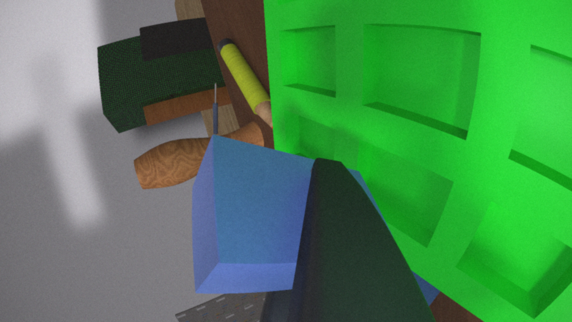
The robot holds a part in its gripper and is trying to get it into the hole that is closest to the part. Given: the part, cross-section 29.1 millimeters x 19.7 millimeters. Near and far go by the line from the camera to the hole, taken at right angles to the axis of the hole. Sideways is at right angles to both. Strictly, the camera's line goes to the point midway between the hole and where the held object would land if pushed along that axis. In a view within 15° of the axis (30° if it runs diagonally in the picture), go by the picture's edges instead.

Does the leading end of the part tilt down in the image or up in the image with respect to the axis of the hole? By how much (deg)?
23° down

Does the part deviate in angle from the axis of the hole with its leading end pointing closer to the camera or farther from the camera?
farther

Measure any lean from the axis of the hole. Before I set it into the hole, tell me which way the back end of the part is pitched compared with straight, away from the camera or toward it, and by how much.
Toward the camera by 19°

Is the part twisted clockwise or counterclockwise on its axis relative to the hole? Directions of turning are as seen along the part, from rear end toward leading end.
clockwise

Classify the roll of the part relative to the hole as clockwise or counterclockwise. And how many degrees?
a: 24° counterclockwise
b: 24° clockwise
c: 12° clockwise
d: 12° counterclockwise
b

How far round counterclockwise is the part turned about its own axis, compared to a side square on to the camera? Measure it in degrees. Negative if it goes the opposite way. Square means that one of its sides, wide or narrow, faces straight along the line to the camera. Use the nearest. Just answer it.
33

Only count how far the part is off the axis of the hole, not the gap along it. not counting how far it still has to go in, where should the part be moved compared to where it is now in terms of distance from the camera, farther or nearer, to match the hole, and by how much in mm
nearer, 6 mm

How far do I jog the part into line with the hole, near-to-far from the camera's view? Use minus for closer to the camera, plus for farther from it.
-6 mm
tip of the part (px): (357, 225)
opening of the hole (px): (395, 193)
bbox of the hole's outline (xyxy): [352, 139, 453, 248]
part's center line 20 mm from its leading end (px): (307, 223)
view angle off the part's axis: 41°
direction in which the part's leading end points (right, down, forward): [0.84, 0.20, 0.50]
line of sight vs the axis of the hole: 42°
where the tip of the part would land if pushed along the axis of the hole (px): (387, 204)
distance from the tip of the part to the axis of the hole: 6 mm
